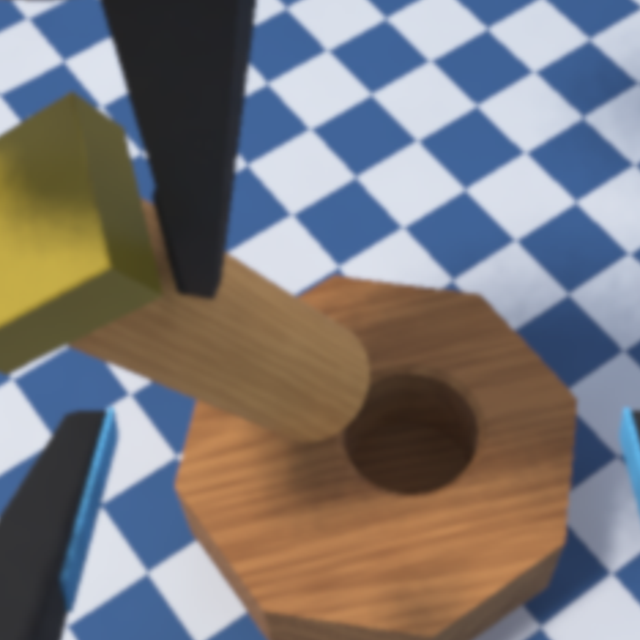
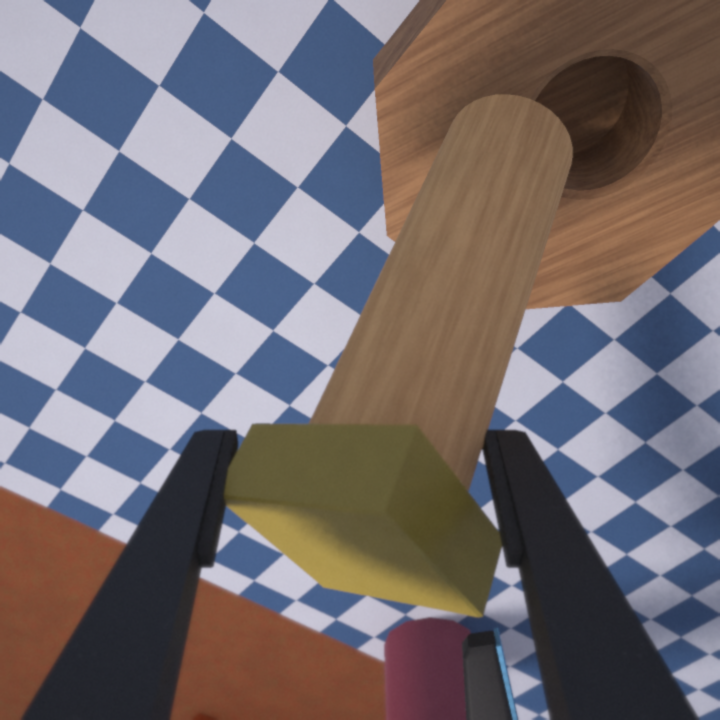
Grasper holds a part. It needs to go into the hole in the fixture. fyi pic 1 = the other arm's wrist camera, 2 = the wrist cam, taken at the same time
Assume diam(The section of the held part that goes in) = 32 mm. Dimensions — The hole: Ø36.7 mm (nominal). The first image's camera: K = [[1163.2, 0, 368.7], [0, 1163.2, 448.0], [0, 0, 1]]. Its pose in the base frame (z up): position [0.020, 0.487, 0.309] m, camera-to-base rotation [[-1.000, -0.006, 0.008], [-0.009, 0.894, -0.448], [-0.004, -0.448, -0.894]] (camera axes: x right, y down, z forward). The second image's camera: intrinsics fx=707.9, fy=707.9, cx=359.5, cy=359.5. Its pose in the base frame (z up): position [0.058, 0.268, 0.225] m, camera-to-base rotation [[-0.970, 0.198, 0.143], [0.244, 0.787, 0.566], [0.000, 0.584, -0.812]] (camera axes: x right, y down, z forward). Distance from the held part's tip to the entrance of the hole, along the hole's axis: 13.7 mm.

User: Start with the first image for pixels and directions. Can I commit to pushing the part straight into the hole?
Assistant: Not yet. Tilt the part's back end 25.3 degrees right and 13.7 degrees away from the camera, pivoting on its tip. Shift the part 24.5 mm right and 6.8 mm toward the camera. Then slide it straight in.
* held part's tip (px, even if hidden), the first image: (317, 383)
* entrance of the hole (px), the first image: (410, 429)
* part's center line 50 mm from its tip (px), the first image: (211, 328)
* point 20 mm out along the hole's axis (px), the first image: (412, 392)
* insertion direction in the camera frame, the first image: [0.00, 0.45, 0.89]
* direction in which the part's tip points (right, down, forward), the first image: [0.43, 0.19, 0.88]
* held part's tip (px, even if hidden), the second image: (510, 146)
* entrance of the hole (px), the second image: (595, 129)
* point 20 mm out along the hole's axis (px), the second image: (616, 154)
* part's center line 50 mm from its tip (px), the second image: (454, 286)
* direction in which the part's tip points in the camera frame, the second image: [0.35, -0.77, 0.53]
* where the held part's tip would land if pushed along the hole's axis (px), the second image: (501, 129)
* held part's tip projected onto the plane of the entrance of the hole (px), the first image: (319, 408)
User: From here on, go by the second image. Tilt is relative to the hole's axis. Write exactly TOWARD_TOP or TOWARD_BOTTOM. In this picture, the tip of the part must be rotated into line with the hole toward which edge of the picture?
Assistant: TOWARD_BOTTOM
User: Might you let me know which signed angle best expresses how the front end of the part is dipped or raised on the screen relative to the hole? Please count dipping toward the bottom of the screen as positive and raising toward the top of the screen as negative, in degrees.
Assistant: -18.8°
